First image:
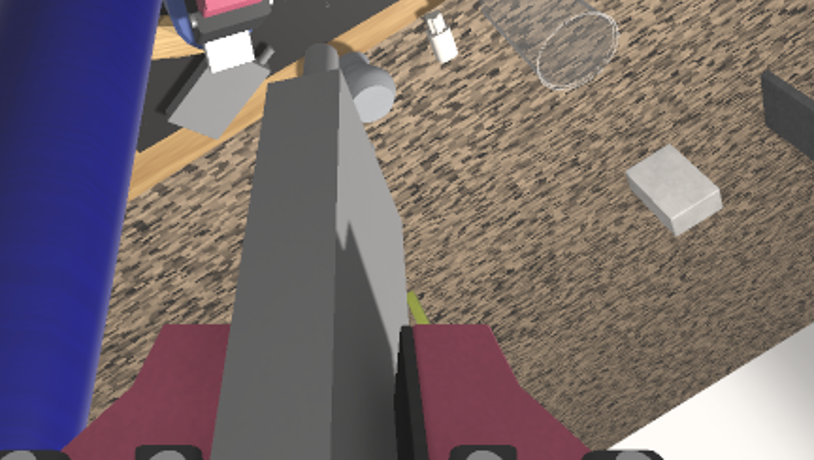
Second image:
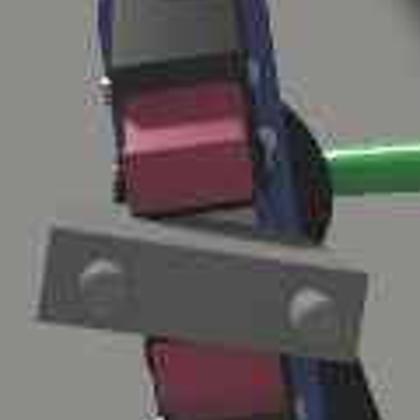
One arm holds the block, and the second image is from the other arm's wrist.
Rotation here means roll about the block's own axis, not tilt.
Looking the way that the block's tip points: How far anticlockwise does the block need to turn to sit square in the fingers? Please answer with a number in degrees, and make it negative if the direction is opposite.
-17
